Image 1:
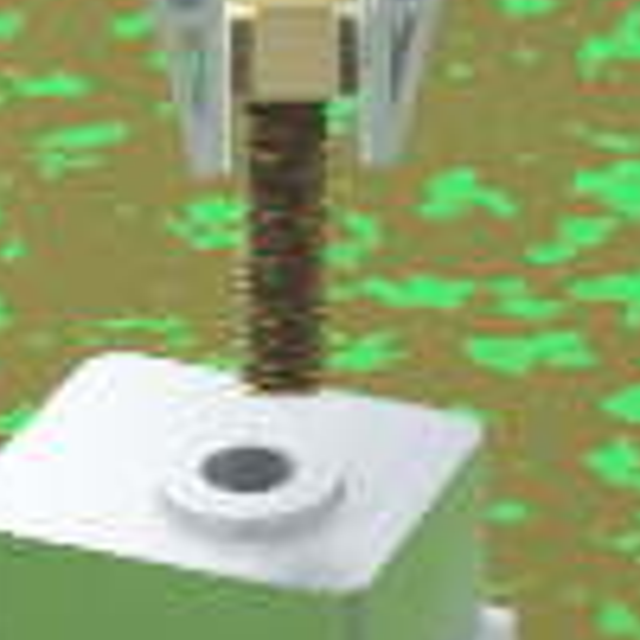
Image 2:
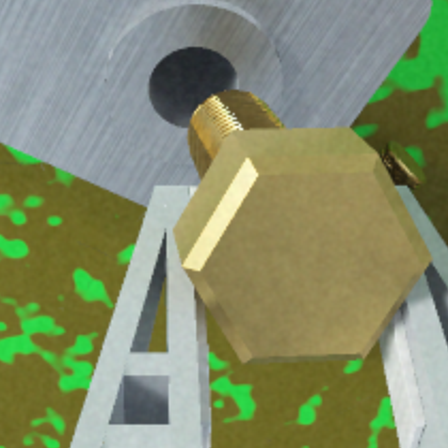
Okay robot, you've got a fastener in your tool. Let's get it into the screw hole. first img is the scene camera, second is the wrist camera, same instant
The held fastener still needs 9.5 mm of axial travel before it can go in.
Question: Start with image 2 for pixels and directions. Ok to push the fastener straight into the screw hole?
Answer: Not yet. Swing the fastener's tail end 5° left and 16° farther from the camera, pivoting on its tip. Shift the fastener 4 mm left and 1 mm closer to the camera. Then guide it straight in.
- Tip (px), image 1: [283, 390]
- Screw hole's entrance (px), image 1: [248, 469]
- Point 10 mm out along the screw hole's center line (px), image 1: [246, 386]
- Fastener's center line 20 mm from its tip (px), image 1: [285, 203]
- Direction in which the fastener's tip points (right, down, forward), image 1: [-0.01, 0.99, 0.12]
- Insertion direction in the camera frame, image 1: [0.01, 0.91, 0.41]
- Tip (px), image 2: [231, 134]
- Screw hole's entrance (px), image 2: [193, 88]
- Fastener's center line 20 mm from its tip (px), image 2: [261, 184]
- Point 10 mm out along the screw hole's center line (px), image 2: [196, 132]
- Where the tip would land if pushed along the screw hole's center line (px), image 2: [226, 92]
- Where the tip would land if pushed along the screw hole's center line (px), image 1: [284, 469]
